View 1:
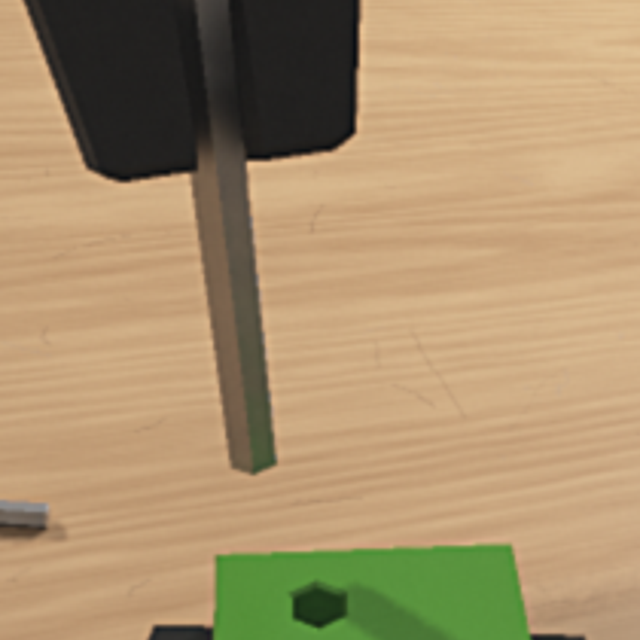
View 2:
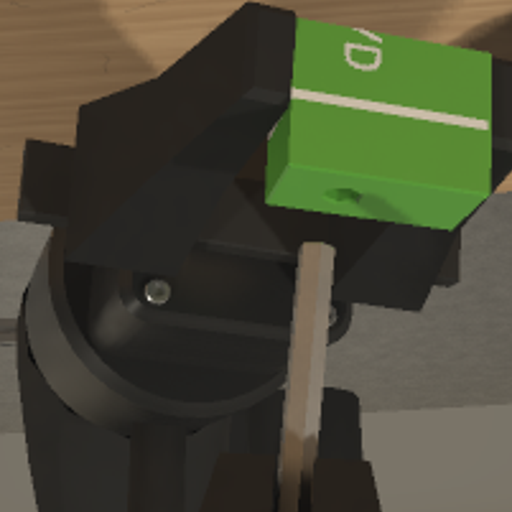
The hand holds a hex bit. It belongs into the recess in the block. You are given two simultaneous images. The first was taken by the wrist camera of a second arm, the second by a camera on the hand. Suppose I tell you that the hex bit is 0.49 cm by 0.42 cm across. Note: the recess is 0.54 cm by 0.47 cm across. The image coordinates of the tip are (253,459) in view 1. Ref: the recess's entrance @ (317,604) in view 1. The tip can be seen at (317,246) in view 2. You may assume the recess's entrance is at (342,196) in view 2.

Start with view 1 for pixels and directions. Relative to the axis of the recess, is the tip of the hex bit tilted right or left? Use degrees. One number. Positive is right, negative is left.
+2
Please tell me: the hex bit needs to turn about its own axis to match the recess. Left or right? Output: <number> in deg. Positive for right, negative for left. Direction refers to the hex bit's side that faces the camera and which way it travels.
-1
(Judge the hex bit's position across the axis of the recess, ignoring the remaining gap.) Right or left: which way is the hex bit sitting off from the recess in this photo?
left
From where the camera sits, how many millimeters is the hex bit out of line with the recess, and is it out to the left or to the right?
5.3 mm, to the left
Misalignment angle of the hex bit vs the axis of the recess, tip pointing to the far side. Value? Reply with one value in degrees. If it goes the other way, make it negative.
+1
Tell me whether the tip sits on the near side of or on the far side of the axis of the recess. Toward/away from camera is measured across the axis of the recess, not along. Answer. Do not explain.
far side
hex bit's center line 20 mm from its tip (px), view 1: (231,278)
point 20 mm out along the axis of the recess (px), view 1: (314,440)
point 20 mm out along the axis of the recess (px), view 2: (337,333)
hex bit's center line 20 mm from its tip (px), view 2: (303,396)
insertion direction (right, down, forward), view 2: [0.04, -0.97, 0.24]
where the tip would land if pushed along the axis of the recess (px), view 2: (320,168)
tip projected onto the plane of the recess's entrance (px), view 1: (259,545)
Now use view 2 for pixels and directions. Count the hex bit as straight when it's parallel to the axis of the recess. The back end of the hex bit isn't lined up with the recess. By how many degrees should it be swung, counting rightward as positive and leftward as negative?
+3°
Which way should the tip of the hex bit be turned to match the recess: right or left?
Left
